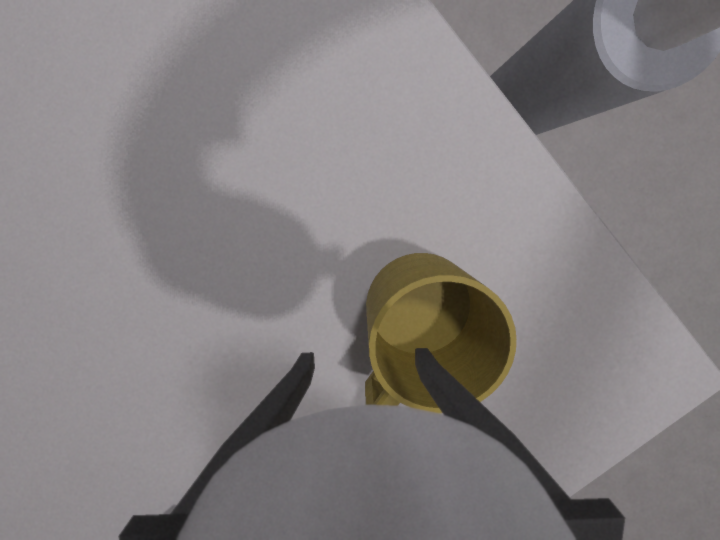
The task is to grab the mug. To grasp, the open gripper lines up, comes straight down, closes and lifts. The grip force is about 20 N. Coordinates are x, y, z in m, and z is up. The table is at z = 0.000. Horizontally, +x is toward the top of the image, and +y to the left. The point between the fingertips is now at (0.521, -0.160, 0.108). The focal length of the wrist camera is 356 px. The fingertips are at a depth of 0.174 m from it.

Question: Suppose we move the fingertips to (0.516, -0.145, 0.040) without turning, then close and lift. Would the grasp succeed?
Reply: Yes

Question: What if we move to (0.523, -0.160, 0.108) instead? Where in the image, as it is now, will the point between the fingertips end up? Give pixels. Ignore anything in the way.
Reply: (364, 354)

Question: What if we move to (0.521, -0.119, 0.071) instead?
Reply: (294, 331)

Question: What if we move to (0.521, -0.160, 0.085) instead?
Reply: (363, 340)

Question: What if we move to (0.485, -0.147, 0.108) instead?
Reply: (338, 424)

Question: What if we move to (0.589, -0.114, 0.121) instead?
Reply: (254, 221)

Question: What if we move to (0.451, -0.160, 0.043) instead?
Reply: (363, 410)

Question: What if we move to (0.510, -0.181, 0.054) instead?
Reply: (395, 336)

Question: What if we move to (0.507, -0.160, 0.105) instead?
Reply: (364, 381)
